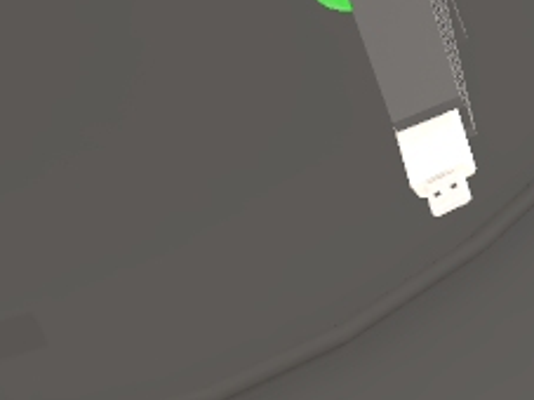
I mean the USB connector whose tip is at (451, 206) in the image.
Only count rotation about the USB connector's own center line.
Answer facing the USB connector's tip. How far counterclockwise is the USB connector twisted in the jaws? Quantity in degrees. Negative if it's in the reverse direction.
+8
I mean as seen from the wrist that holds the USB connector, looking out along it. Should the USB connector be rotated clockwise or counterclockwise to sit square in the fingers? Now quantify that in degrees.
Counterclockwise, 8°
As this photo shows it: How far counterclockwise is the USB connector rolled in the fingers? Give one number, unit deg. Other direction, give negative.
+8
